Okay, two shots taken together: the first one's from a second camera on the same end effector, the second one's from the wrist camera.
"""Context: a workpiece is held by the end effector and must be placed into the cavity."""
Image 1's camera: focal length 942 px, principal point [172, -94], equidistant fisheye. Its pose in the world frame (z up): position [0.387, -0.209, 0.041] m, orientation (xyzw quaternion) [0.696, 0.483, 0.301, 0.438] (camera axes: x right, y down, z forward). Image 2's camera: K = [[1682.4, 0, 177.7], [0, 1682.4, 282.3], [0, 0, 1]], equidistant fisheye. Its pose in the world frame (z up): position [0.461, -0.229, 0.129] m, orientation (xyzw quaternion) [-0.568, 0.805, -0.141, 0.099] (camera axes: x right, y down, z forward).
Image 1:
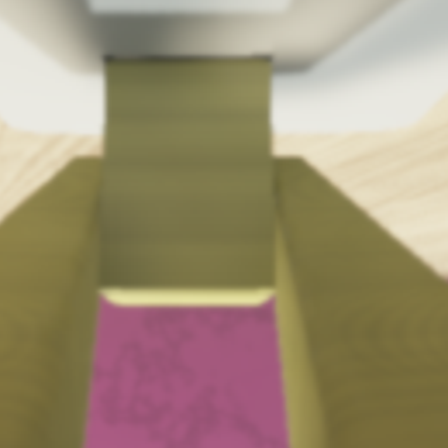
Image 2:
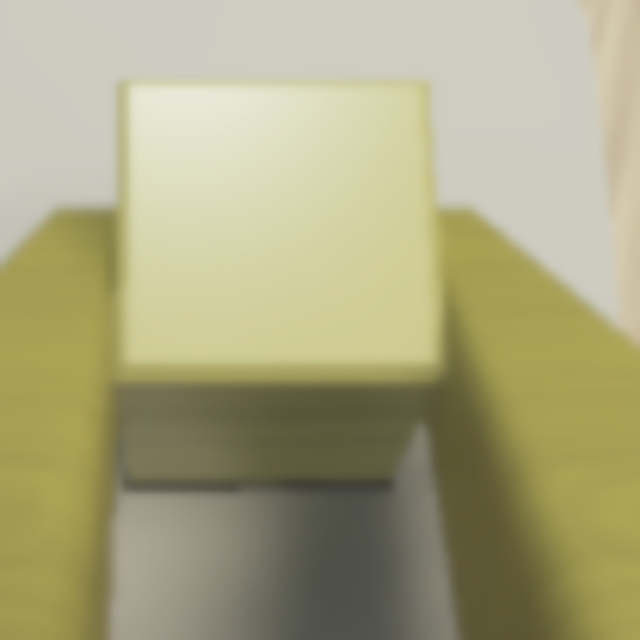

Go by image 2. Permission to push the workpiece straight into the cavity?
Yes. It's lined up and straight, so slide it straight in.
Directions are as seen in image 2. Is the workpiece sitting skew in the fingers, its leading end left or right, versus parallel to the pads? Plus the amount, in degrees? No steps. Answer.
0°
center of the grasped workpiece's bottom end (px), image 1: [187, 79]
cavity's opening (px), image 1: [187, 77]
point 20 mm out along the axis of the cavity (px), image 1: [187, 237]
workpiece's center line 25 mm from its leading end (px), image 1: [187, 280]
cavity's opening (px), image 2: [257, 360]
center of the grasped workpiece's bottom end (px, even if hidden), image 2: [257, 357]
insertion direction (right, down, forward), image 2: [0.00, 0.34, 0.94]
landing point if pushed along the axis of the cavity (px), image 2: [256, 358]
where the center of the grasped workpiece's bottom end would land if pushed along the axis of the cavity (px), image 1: [187, 77]
